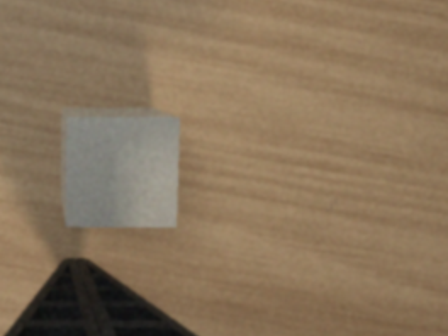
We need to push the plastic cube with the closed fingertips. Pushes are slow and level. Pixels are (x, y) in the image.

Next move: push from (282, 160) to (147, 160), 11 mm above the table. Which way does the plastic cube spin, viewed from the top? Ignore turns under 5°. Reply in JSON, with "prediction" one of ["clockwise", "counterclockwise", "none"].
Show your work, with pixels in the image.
In the image, it goes mostly left.
The center of mass is at (113, 162).
The push's line passes through the center of mass.
Pushing left, through the center of mass, slides it with almost no turn.
Answer: {"prediction": "none"}
